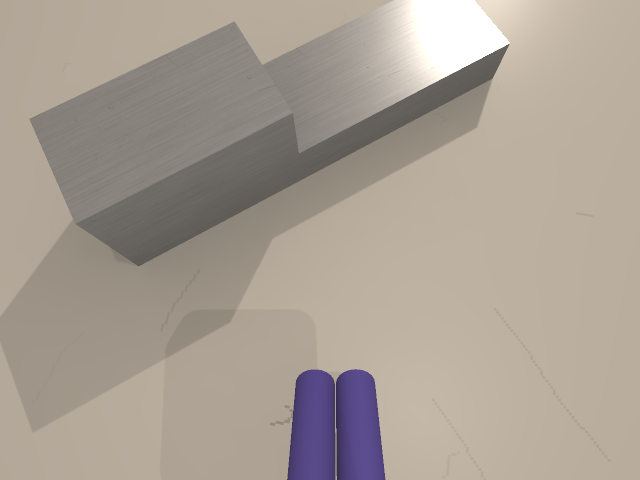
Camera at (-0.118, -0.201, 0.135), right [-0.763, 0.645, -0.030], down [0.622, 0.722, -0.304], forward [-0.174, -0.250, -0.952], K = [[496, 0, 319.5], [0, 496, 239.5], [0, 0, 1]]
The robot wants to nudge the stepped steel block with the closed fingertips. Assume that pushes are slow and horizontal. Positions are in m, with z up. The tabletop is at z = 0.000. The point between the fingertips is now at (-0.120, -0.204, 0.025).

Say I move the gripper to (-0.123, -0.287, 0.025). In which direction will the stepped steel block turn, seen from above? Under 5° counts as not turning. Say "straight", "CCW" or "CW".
CW
